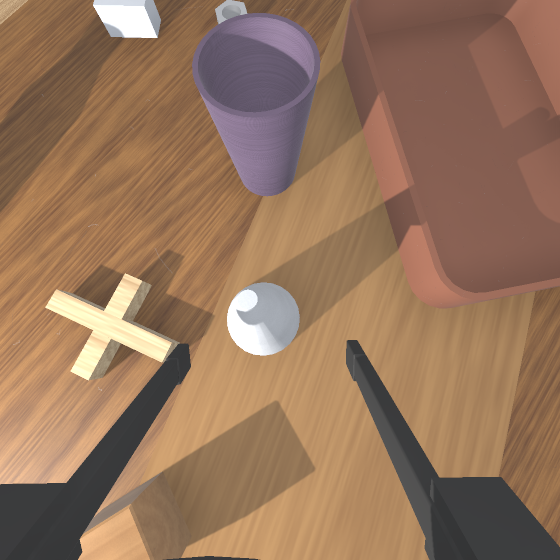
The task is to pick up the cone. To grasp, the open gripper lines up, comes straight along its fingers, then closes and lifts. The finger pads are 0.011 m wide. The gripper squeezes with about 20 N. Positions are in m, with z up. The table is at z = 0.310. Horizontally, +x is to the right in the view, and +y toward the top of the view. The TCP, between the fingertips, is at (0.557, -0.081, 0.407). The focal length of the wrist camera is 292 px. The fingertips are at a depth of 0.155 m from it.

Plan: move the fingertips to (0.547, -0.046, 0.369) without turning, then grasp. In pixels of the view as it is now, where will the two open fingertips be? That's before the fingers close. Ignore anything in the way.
(197, 300) and (318, 297)

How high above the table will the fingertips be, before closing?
0.059 m

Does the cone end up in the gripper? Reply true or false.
true
